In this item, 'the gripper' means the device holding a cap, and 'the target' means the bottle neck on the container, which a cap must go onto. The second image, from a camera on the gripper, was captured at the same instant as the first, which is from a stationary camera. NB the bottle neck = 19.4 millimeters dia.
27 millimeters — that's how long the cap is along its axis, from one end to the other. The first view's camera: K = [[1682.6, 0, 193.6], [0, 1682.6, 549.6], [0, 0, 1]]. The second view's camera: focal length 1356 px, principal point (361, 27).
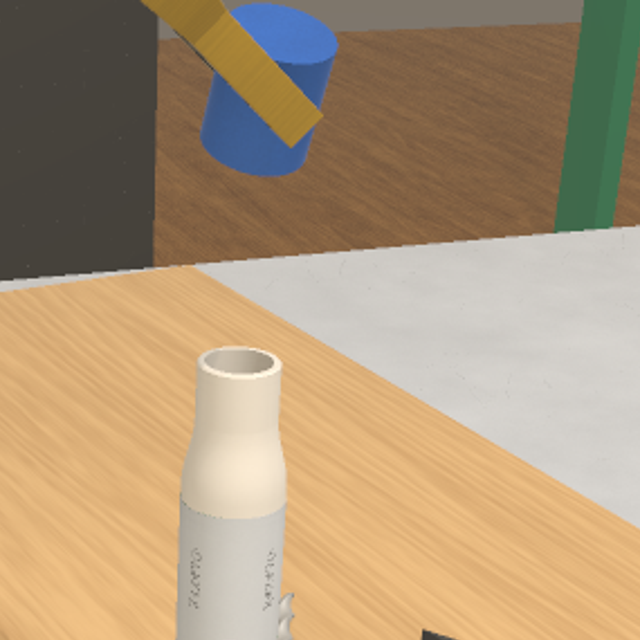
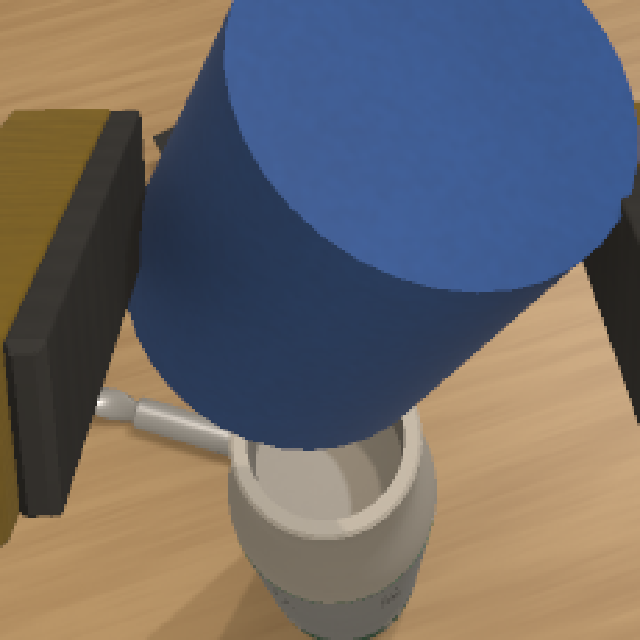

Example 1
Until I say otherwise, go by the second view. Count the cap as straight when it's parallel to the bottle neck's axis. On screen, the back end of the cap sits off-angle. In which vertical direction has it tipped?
Up
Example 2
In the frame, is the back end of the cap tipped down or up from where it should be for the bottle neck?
up
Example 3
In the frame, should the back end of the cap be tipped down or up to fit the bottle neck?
down
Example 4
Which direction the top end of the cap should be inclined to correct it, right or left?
It should be inclined to the left.
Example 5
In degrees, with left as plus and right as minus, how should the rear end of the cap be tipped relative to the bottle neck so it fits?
+19°
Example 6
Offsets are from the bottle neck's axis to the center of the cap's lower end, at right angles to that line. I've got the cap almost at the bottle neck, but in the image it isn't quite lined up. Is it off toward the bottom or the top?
top
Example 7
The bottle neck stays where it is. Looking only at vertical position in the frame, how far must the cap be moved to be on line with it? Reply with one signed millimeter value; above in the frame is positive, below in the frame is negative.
-1 mm
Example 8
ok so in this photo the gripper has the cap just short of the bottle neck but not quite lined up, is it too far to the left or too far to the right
too far to the left
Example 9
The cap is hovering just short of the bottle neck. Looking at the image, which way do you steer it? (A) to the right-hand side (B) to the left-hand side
A
